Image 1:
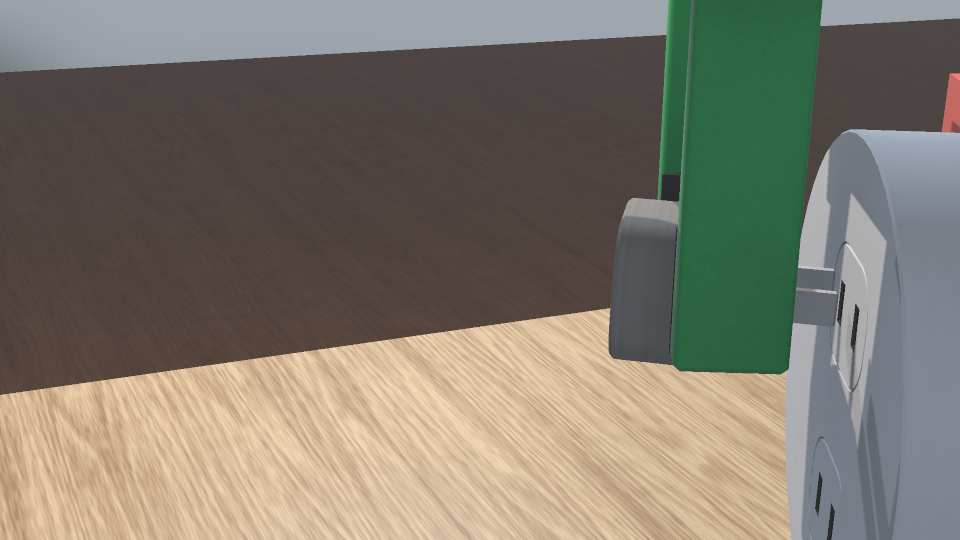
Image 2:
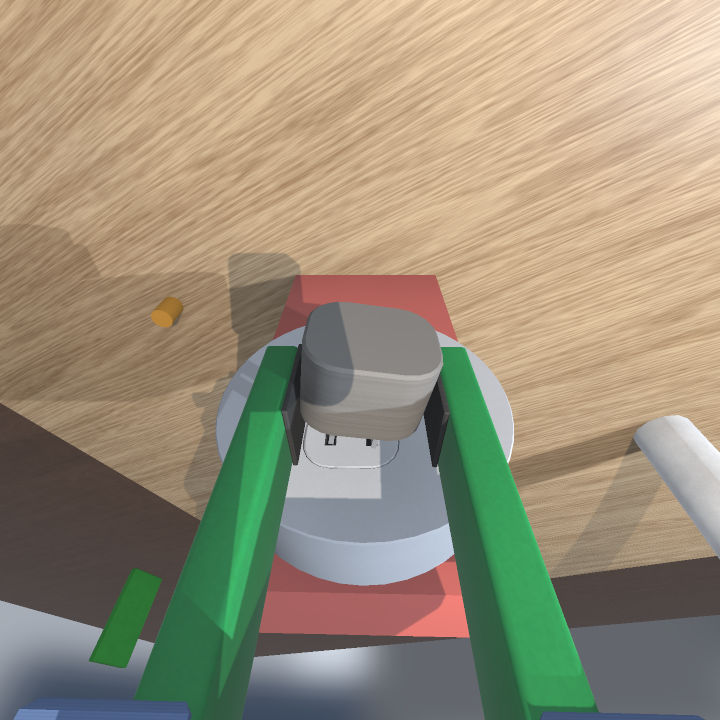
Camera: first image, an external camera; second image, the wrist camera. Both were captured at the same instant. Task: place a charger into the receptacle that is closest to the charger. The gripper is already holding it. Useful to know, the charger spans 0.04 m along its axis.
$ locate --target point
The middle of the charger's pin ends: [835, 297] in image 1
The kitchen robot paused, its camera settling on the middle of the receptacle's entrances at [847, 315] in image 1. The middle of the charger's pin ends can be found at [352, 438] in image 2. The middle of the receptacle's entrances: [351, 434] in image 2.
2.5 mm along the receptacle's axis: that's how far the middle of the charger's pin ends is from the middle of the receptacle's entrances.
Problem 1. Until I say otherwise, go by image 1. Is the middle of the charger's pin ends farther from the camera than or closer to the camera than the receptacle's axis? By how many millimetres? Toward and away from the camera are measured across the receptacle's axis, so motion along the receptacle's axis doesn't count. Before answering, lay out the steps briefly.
Image 1: tip at [835, 297], receptacle at [847, 315]
Image 2: tip at [352, 438], receptacle at [351, 434]
Let g be the gap along the axis, d the offset away from image 1's camera, and s the offset downward in image 1
s ≈ -3.2 mm
In image 1 it looks 2.3 mm out along the axis: 0.98 g + 0.22 d = 2.3
In image 2 it looks 0.3 mm across the axis (right is positive): 0.96 d - 0.29 s = 0.3
Solving: g = 2.5 mm, d = -0.7 mm
So: closer, 0.7 mm
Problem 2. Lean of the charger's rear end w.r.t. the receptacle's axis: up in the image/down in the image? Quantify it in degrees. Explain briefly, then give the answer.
Tip at [835, 297]
30 mm back along its center line: [671, 281]
If it were straight, that would be at [671, 291]
The difference has a component of 9.6 px up in the image
At about 5.38 px/mm, that's 9.6 / 5.38 = 1.8 mm
Its rear end leans asin(1.8 / 30) = 3° that way, so its tip points down in the image
So: up, 3 degrees
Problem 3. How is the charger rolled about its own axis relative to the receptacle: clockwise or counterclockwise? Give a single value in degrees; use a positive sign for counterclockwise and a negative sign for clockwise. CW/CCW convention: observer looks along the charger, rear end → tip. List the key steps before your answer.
Across its tip, its midline runs from [833, 313] to [837, 281]
Matched to the receptacle, that would run from [833, 313] to [837, 281]
So it's rolled about 0°
So: 0
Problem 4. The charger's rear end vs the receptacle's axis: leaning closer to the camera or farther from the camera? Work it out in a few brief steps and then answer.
If it were straight, the charger would be seen about 78° from end-on
It's seen about 86° from end-on
Its rear end leans 86 - 78 = 8° farther from the camera, so its tip points closer to the camera
So: farther
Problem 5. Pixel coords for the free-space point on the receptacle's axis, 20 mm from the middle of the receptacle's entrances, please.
[738, 311]
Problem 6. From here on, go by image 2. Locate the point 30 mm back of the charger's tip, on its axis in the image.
[367, 365]
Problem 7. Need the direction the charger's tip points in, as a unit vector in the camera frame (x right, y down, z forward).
[-0.14, 0.76, 0.64]
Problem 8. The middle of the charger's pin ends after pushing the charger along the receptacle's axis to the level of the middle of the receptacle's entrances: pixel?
[352, 443]
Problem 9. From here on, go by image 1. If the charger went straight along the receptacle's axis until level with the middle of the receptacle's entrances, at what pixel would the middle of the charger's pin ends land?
[849, 297]
